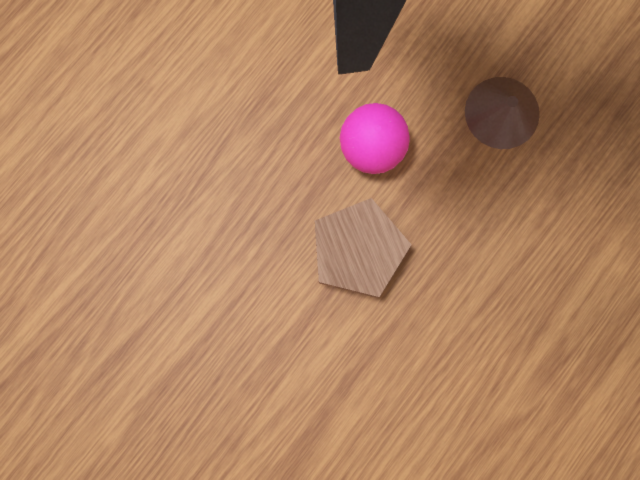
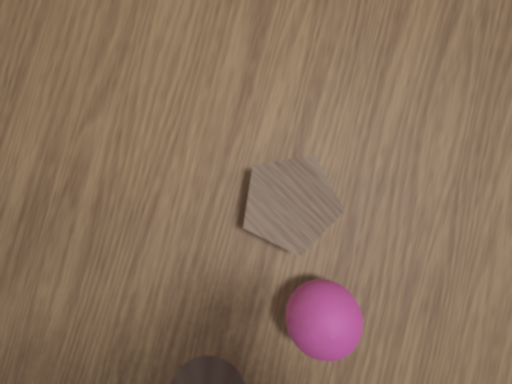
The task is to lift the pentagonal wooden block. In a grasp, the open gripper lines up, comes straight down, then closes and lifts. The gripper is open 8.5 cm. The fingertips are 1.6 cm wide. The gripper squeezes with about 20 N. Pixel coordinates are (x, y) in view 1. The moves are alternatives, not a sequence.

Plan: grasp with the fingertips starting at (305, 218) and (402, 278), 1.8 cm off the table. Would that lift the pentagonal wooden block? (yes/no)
yes

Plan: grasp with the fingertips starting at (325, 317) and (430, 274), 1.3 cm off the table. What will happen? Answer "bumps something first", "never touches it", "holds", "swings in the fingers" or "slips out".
slips out

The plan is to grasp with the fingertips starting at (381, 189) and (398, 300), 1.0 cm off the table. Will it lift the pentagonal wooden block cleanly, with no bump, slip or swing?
No.

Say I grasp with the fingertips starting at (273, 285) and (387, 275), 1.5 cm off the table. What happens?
A finger hits the pentagonal wooden block on the way in.

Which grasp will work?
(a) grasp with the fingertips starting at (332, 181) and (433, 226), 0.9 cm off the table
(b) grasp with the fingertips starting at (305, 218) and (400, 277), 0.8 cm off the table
(b)

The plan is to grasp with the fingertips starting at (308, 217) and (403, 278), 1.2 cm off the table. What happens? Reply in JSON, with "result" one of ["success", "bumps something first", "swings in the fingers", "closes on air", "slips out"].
{"result": "success"}

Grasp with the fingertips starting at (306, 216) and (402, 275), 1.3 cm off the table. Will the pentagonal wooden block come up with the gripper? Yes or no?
Yes

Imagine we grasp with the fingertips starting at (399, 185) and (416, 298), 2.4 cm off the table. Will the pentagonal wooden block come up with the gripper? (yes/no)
no

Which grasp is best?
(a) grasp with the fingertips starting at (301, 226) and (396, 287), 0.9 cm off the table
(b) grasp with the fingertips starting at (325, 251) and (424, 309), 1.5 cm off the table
(a)

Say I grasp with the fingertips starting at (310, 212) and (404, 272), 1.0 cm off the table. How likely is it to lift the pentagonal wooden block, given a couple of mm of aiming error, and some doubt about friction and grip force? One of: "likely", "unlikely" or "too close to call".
likely
